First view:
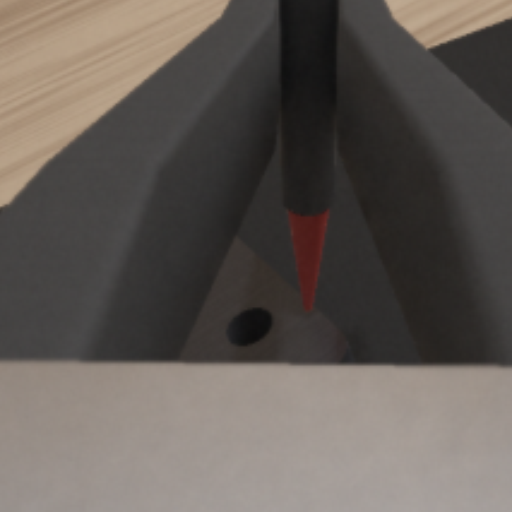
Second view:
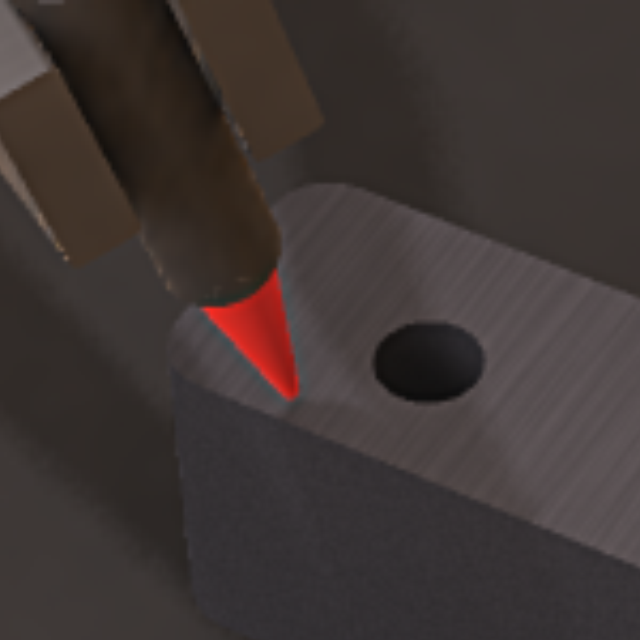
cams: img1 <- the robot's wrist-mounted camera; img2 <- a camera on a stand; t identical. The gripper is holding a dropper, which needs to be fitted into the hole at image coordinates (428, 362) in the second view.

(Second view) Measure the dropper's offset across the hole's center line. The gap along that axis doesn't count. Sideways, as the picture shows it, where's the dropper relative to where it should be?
Too far left

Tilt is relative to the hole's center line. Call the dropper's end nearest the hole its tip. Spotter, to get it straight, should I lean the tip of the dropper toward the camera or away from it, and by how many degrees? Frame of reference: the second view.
Toward the camera, 15°

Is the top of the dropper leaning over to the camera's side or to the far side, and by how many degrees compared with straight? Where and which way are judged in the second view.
To the camera's side, 15 degrees.

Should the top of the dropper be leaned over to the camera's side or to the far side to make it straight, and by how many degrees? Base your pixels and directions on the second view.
To the far side, 15 degrees.

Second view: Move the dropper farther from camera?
Yes

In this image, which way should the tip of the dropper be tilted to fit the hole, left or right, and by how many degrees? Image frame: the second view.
Left, 11 degrees

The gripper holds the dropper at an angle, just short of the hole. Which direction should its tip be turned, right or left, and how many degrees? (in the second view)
Left, 11 degrees
